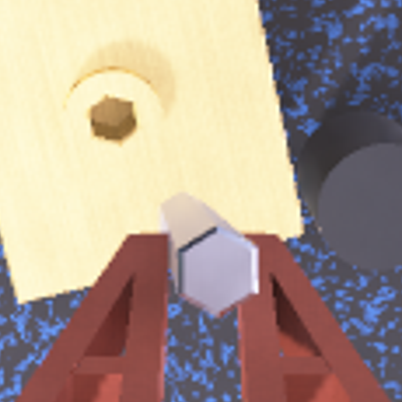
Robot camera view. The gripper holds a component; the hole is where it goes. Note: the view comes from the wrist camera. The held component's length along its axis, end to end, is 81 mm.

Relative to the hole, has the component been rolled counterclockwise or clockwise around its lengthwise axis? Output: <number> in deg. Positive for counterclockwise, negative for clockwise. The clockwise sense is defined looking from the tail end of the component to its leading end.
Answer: -11.8
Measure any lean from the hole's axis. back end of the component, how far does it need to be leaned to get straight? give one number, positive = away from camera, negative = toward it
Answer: +18.0°
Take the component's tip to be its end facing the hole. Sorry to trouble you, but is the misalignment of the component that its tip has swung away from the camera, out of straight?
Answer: Yes
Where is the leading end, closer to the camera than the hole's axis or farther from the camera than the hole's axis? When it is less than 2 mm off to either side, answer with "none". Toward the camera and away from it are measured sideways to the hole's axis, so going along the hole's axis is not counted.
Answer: Farther
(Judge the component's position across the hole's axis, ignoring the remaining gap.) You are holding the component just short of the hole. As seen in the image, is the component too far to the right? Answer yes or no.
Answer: Yes
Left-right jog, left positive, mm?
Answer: 7 mm
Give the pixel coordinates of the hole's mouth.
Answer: x=113, y=119
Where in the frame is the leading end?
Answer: x=182, y=217
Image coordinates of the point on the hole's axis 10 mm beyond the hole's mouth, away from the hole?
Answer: x=115, y=138
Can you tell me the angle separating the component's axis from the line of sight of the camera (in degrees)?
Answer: 3.9
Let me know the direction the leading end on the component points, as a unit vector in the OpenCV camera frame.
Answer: [-0.05, 0.09, 0.99]
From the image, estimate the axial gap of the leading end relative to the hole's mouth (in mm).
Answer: 28
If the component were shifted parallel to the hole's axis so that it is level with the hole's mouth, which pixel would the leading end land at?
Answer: x=166, y=156
